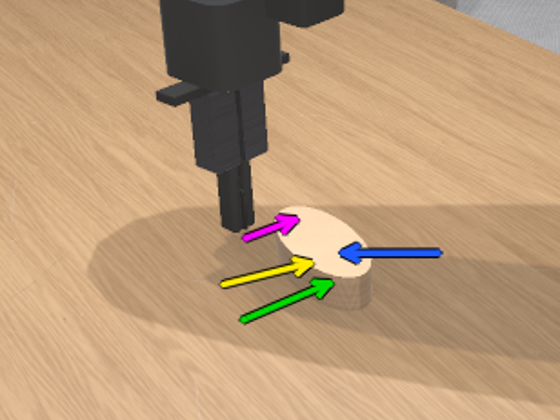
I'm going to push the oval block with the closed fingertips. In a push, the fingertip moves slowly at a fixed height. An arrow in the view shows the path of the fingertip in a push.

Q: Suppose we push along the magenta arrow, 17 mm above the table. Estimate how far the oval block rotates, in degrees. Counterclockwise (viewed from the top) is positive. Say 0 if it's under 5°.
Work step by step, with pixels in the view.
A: The push goes from [245, 238] to [295, 219].
In the view, it goes mostly right.
The center of mass is at [322, 256]. Projected to the push's height, it's at [322, 246].
The push's line passes above the center of mass.
Pushing right, above the center of mass, turns it clockwise.
Answer: -25
